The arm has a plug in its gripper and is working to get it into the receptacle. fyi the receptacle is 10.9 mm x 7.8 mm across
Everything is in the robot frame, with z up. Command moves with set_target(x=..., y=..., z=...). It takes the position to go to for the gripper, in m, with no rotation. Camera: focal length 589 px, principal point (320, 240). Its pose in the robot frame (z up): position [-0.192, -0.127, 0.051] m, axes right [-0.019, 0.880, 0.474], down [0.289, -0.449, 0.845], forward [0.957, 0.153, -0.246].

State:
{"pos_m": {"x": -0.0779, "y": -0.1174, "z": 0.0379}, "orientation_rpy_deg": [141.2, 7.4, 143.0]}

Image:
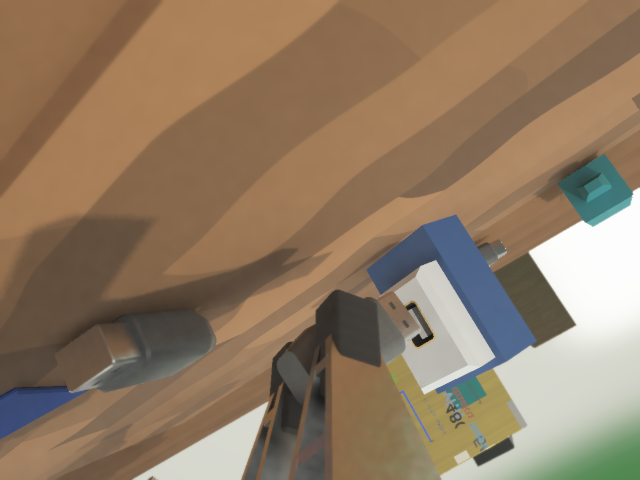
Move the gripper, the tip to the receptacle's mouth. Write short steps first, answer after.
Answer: Now at {"x": -0.0779, "y": -0.1174, "z": 0.0379}
Move by {"x": 0.0316, "y": 0.0097, "z": 0.0015}
x: -0.0779 + 0.0316 = -0.0463
y: -0.1174 + 0.0097 = -0.1077
z: 0.0379 + 0.0015 = 0.0394
Answer: set_target(x=-0.0463, y=-0.1077, z=0.0394)
